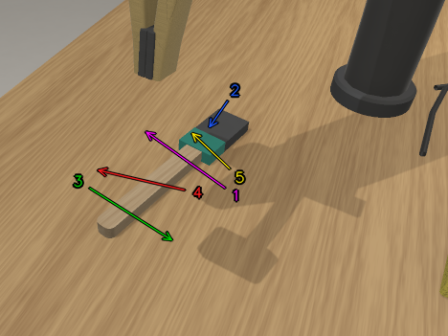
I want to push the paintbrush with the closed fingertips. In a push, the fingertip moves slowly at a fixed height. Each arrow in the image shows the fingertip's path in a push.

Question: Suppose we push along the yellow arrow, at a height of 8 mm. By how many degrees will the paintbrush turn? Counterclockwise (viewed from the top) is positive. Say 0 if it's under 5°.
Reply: 24
